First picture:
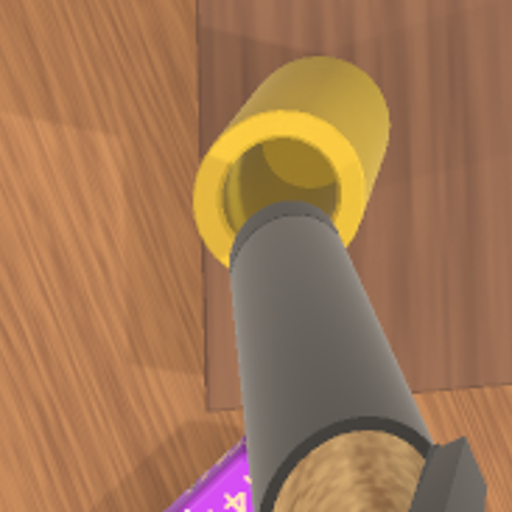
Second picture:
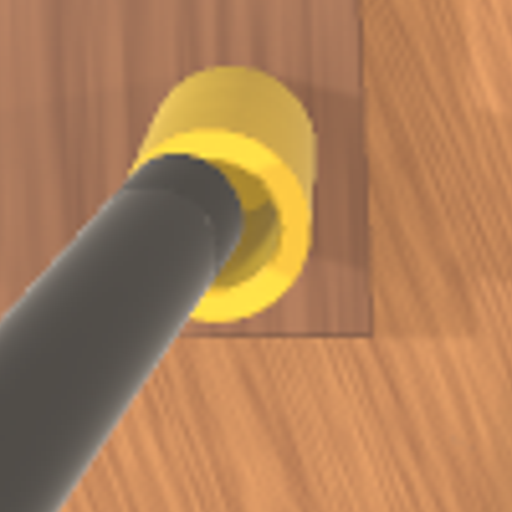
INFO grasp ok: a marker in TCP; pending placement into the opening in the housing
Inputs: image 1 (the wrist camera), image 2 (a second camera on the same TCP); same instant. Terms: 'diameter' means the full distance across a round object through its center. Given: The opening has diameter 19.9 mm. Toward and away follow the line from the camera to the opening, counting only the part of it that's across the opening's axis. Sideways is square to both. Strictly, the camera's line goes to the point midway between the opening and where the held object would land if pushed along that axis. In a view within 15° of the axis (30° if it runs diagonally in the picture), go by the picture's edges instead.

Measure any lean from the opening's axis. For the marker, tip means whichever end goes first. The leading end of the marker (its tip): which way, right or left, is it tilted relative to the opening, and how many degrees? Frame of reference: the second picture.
Right, 10°
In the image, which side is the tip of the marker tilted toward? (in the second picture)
Right
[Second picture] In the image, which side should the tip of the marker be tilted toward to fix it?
Left
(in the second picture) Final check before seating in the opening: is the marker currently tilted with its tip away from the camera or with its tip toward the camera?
It is tilted with its tip 9° toward the camera.
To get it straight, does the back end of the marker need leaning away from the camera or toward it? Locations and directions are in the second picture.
Toward the camera
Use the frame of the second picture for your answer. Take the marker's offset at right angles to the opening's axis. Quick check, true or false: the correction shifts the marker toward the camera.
False
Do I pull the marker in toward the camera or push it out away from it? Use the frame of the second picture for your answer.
Push it out away from the camera, 5 mm.
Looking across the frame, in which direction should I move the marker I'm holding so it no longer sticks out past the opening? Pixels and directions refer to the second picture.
To the right.
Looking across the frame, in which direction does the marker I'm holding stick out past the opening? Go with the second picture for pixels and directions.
To the left.
